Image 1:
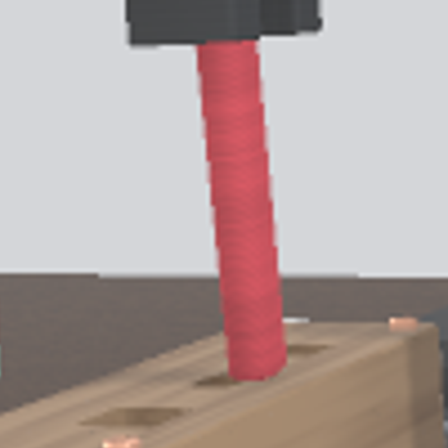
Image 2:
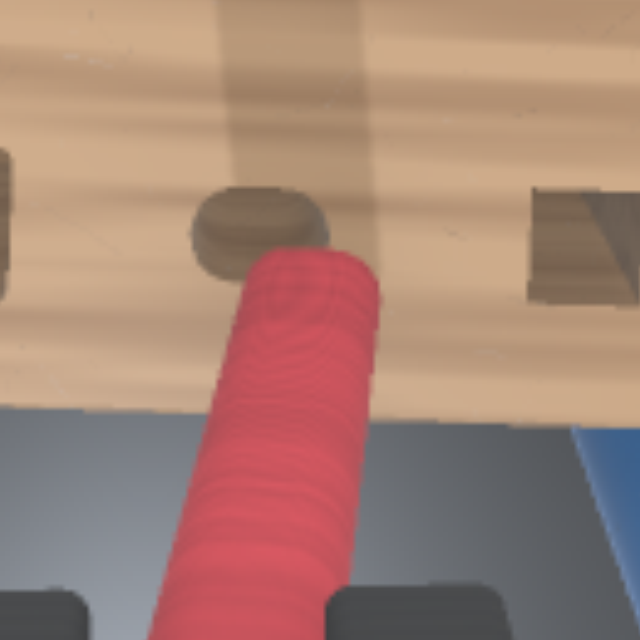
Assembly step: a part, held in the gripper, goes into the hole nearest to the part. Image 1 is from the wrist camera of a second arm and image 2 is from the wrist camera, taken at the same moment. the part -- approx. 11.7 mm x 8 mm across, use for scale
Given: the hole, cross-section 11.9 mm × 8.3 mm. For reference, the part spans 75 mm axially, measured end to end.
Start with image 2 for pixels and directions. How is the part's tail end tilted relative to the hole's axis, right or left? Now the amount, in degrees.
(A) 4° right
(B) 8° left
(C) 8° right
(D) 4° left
B
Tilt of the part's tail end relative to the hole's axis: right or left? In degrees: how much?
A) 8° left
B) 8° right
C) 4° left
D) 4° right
A
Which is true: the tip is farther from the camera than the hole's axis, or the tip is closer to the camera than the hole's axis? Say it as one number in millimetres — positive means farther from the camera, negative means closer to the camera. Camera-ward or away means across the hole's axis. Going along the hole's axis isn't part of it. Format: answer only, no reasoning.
5.0
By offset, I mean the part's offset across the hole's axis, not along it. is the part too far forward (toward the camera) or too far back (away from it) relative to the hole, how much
too far back, 5.0 mm
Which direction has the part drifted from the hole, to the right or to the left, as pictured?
It has drifted to the right.
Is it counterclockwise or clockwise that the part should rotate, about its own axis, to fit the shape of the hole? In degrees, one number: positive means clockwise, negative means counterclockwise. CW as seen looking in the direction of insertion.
3
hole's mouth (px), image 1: (221, 381)
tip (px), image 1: (258, 370)
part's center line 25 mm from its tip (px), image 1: (243, 221)
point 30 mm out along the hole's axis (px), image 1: (208, 195)
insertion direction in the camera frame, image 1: [0.06, 0.98, 0.20]
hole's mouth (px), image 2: (259, 235)
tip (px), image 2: (312, 293)
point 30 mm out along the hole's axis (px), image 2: (272, 402)
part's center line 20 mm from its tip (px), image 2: (289, 414)
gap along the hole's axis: 0.9 mm
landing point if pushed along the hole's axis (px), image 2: (311, 288)
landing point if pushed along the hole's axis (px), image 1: (258, 376)
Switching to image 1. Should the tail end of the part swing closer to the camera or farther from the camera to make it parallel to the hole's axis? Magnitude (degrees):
8° farther
